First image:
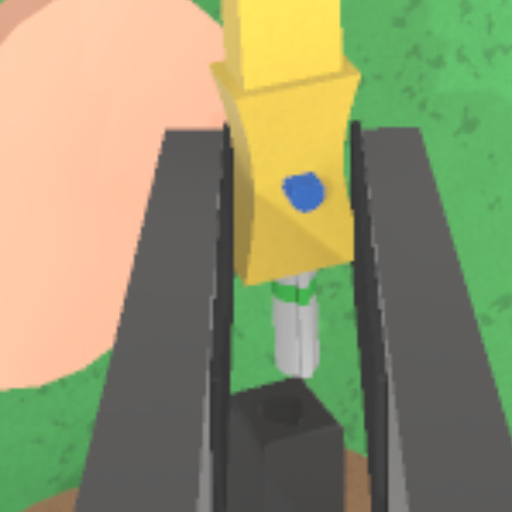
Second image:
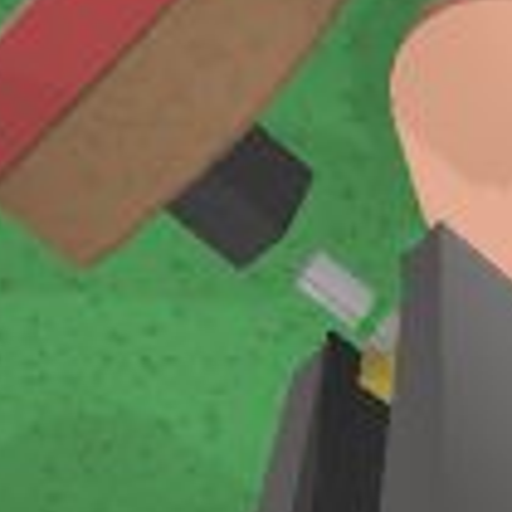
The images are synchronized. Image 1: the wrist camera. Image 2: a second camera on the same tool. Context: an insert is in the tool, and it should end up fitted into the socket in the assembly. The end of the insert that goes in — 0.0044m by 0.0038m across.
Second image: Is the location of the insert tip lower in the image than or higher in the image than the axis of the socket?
Lower

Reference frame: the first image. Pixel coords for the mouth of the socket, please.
(282, 408)

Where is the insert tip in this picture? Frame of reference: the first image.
(297, 363)

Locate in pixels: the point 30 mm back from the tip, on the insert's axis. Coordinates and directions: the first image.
(282, 44)

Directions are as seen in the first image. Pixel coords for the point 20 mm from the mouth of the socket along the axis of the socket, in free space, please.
(280, 197)

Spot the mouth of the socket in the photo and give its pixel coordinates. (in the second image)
(280, 223)

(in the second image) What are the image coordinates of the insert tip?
(306, 264)

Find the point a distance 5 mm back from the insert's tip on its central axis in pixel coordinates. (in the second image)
(346, 296)

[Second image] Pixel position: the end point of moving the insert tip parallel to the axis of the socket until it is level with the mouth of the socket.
(270, 234)

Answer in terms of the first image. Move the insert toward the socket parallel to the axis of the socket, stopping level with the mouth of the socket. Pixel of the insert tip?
(298, 410)
